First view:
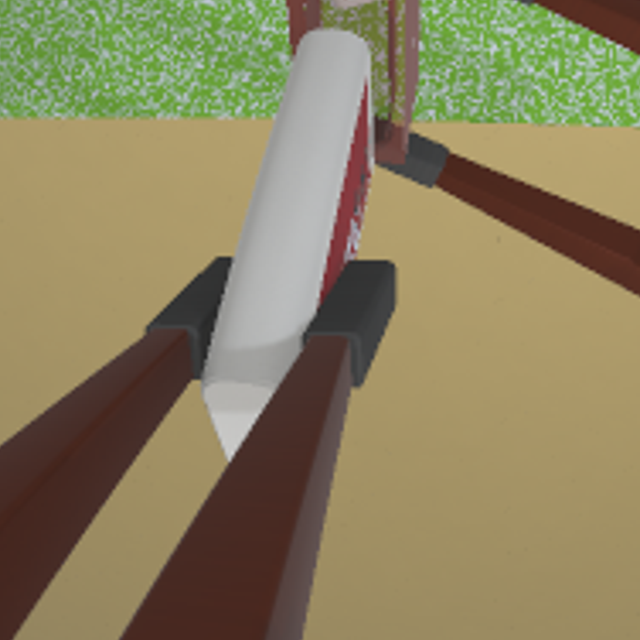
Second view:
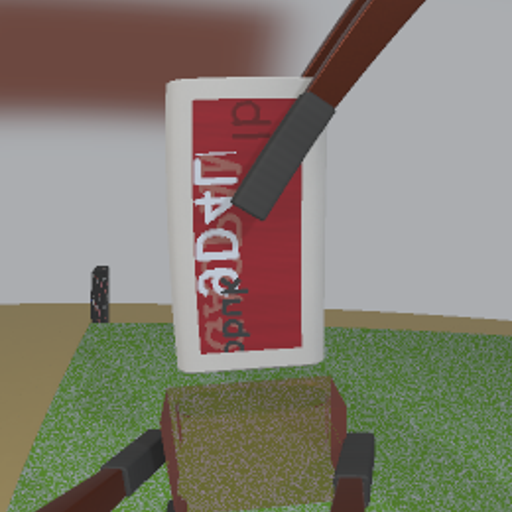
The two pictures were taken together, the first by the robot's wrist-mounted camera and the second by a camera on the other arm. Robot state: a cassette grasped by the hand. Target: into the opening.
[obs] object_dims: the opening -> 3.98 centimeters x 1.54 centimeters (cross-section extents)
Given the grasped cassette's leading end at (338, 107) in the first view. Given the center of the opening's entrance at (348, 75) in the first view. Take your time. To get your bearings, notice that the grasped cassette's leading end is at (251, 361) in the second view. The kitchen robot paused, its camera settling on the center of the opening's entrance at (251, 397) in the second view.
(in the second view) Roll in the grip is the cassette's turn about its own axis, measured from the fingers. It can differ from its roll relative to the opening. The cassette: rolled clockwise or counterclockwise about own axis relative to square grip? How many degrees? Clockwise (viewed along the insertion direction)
clockwise, 6°

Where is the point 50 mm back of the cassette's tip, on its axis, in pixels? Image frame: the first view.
(284, 339)

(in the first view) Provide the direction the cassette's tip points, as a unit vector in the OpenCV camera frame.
[0.03, -0.75, 0.66]

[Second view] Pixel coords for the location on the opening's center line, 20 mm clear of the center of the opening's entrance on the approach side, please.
(247, 322)

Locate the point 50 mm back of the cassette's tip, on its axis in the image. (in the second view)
(246, 158)

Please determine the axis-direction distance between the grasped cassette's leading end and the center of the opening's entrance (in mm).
9.7 mm

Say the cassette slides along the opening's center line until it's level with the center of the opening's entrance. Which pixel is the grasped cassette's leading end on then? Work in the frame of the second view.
(253, 396)

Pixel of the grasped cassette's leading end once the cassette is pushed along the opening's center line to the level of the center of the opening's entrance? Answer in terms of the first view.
(347, 73)
